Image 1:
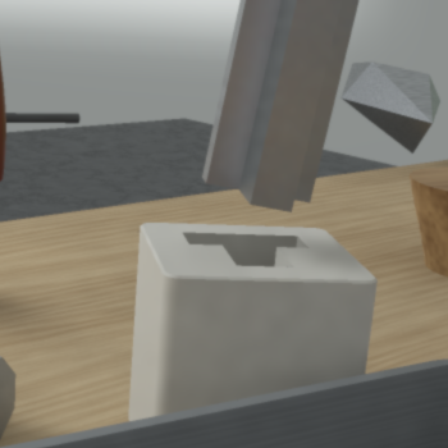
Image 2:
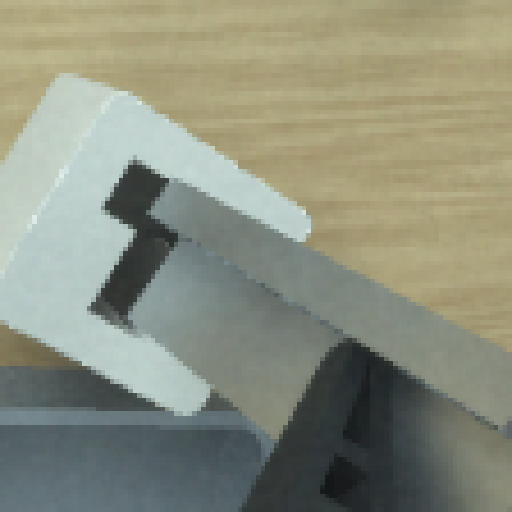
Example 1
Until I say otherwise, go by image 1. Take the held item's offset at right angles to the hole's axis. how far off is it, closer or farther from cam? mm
farther, 1.5 mm
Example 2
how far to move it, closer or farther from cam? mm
closer, 1.5 mm
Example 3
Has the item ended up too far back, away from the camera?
Yes
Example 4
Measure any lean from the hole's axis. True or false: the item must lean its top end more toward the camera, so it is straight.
True
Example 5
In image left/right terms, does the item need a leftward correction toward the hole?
Yes
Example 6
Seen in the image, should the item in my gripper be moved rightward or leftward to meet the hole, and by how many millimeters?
Leftward, 0.8 mm
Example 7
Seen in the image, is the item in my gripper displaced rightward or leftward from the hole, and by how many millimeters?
Rightward, 0.8 mm
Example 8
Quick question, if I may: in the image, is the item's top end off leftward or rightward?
It is off 7° rightward.
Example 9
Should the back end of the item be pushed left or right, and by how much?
Left, 7°
